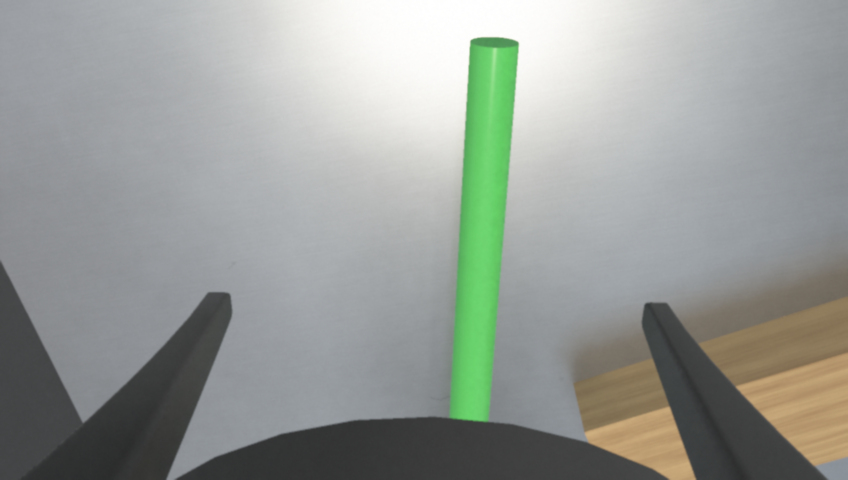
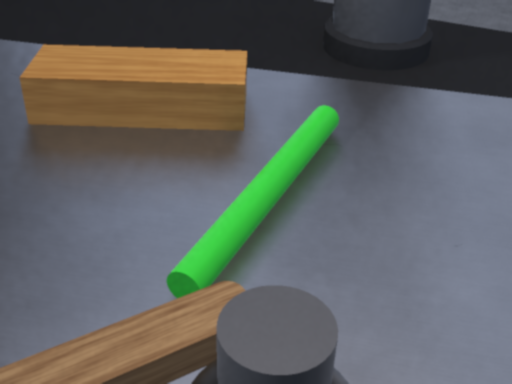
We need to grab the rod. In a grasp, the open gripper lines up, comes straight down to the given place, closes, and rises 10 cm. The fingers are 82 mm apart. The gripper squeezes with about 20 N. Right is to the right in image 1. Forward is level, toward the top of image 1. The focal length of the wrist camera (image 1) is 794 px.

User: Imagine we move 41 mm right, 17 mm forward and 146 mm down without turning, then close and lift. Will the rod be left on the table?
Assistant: Yes

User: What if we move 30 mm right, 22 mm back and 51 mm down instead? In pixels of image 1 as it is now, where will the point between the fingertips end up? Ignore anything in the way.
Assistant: (550, 279)

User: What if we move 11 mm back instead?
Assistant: (435, 352)
